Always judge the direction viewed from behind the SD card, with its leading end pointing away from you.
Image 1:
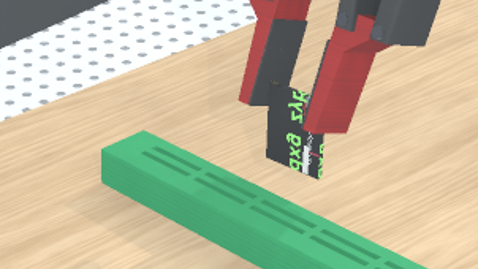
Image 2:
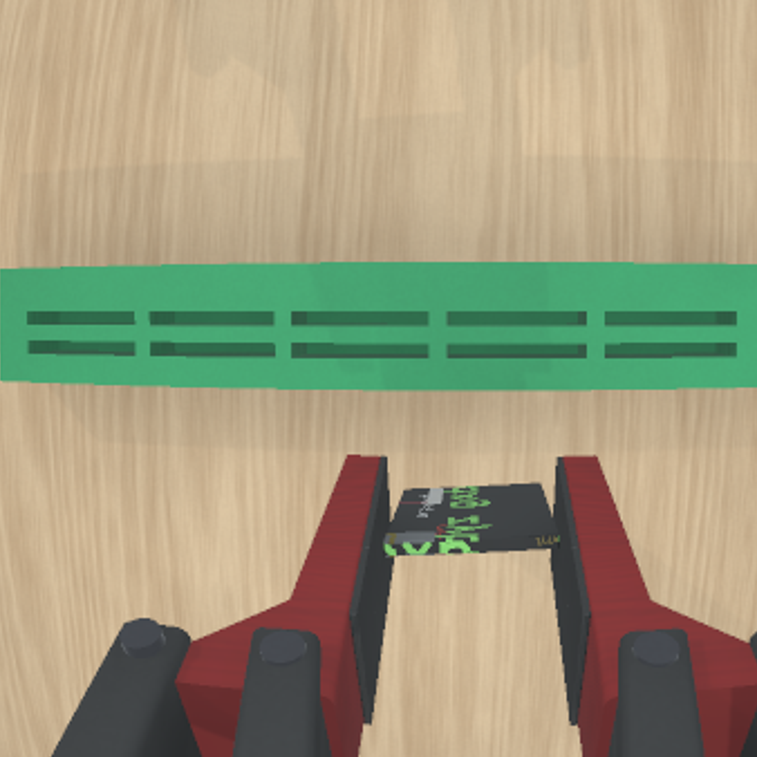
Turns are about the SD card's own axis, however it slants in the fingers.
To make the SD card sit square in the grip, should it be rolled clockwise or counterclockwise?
clockwise

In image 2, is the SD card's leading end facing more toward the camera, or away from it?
away

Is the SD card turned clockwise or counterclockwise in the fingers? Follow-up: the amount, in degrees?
3° counterclockwise
